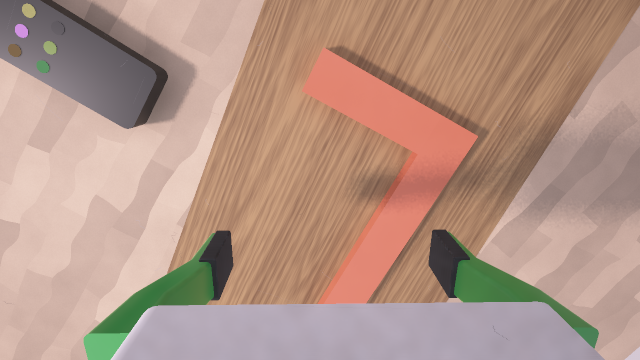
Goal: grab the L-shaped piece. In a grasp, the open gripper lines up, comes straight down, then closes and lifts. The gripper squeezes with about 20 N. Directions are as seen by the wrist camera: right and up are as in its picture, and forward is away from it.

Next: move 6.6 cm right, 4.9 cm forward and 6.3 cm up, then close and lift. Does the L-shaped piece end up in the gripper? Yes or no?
Yes

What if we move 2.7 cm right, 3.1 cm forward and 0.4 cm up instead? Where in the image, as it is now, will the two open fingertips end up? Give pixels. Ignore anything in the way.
(291, 230) and (458, 230)

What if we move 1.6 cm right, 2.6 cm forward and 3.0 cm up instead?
(272, 187) and (443, 187)

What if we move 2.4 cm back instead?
(217, 260) and (447, 258)

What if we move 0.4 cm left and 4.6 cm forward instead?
(245, 233) and (400, 233)

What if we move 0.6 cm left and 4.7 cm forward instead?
(242, 233) and (396, 232)

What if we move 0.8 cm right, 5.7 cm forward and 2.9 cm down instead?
(265, 274) and (413, 273)

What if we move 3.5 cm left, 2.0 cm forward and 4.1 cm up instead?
(179, 169) and (356, 169)
